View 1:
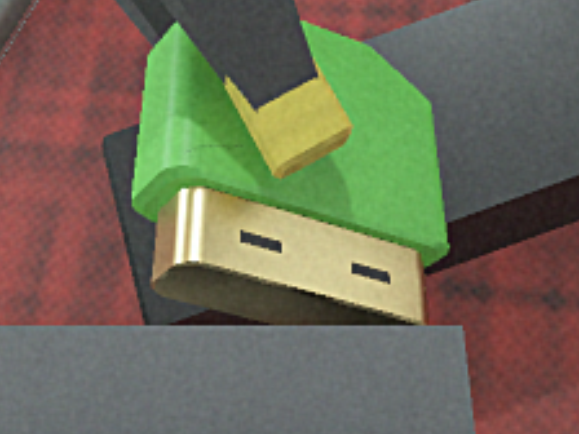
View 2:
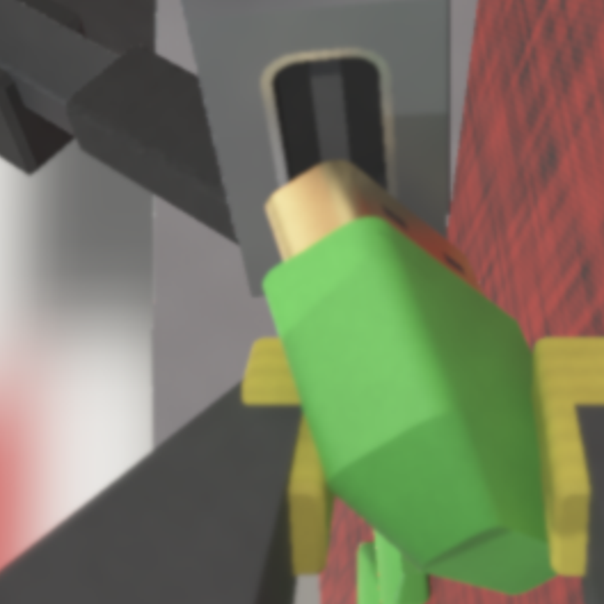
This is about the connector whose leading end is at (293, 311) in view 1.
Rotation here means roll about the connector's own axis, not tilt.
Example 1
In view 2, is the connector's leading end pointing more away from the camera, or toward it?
Away
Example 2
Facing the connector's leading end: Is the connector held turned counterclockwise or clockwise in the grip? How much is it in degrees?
Clockwise, 27 degrees
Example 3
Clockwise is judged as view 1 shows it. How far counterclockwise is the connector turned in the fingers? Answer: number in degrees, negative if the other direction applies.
-27
